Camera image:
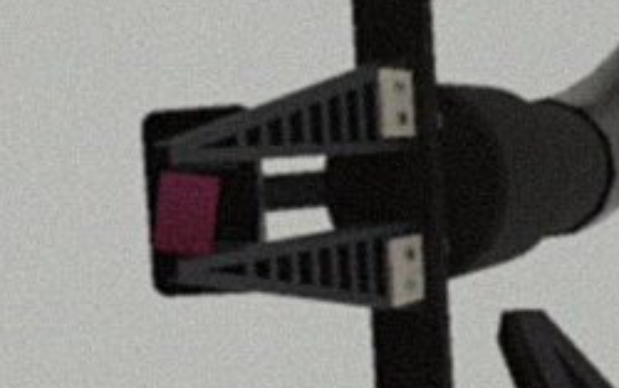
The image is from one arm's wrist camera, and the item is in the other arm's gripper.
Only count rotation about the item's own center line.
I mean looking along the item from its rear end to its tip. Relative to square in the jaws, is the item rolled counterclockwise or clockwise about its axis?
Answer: counterclockwise

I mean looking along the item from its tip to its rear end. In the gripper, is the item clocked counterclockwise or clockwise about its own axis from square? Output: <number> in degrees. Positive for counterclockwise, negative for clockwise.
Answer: -11

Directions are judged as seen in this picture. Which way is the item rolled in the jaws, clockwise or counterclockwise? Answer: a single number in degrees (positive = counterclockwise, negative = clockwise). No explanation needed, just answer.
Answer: -11
